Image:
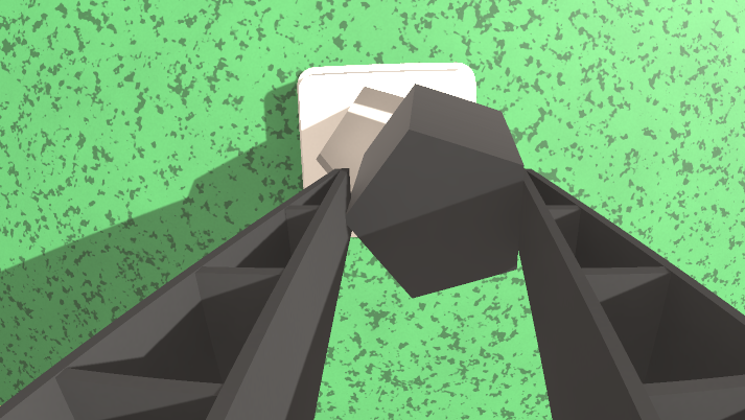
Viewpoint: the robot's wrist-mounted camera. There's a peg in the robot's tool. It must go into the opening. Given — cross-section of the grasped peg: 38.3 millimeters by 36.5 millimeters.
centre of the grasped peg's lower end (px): [439, 153]
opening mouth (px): [389, 156]
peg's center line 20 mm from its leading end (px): [440, 181]
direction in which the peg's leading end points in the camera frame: [0.00, -0.43, 0.90]
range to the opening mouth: 16.5 cm

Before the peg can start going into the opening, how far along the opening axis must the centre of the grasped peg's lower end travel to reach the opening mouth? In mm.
Can't tell exactly when looking along the axis: probably 3 to 21 mm. A look from the side would settle it.
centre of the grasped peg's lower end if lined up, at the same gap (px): [391, 163]
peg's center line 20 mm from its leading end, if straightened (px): [449, 169]
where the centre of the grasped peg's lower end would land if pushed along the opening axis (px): [434, 146]

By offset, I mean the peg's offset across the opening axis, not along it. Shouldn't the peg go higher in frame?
No

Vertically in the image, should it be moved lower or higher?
Lower

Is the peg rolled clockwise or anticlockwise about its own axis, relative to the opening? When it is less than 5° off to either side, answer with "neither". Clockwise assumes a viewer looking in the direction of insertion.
neither

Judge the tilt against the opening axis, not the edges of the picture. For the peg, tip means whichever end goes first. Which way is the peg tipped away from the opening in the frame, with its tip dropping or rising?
rising

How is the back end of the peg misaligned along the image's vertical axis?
Tilted down

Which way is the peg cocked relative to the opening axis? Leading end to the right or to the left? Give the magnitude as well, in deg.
6° right

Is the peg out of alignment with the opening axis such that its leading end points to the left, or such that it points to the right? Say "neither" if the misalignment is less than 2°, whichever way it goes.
right

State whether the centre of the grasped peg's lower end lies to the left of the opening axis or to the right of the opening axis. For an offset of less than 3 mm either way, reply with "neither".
right
